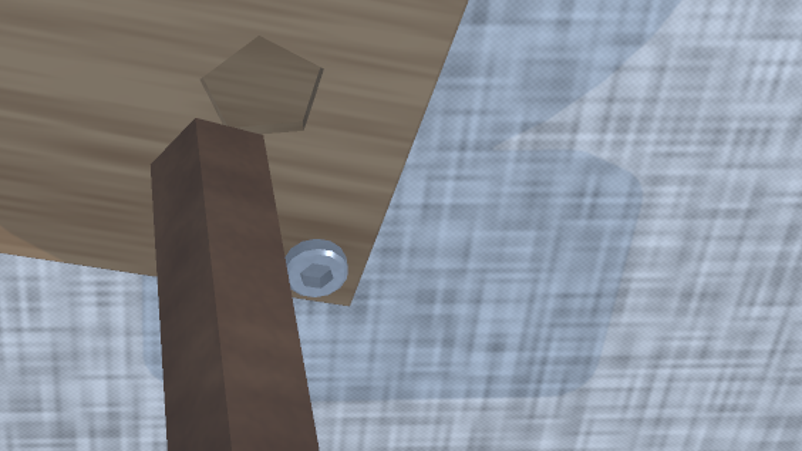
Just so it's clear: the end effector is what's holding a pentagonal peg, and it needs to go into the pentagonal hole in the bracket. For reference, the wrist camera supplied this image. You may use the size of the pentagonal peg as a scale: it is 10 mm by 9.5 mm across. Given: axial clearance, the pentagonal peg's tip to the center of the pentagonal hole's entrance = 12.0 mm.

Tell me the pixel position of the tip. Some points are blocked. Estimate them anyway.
(211, 159)
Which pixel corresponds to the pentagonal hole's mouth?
(263, 91)
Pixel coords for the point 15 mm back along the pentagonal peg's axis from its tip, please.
(225, 282)
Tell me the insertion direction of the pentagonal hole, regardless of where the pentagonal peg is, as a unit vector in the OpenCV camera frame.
[-0.05, -0.55, 0.83]
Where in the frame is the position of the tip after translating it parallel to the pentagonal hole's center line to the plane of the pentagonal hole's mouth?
(208, 83)
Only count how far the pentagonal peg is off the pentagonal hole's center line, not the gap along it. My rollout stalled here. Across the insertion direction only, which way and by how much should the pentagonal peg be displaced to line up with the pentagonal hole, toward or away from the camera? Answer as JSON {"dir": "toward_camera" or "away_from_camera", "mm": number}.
{"dir": "away_from_camera", "mm": 1.3}
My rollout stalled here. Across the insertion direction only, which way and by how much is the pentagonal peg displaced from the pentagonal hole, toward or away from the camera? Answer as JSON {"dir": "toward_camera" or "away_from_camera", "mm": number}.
{"dir": "toward_camera", "mm": 1.3}
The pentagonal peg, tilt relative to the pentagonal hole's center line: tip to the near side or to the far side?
near side
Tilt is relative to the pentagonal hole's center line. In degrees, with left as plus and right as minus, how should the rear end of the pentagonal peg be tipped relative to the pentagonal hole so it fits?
+3°
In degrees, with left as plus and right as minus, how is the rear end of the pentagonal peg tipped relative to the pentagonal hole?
-3°
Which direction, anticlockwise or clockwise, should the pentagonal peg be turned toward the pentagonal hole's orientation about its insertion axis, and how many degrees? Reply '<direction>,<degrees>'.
clockwise,10
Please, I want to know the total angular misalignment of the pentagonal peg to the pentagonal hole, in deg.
4
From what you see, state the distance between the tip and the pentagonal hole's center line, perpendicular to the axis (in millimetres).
5.3
